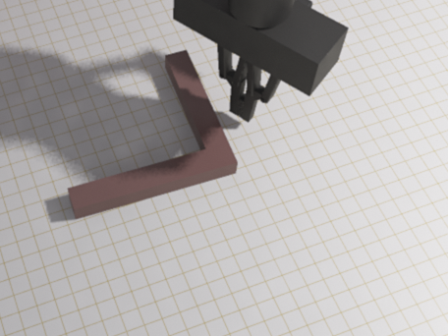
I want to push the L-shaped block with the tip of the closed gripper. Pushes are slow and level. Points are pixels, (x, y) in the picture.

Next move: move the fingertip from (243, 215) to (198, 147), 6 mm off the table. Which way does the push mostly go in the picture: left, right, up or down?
up

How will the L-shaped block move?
It slides, and turns counterclockwise by about 20° (seen from above).
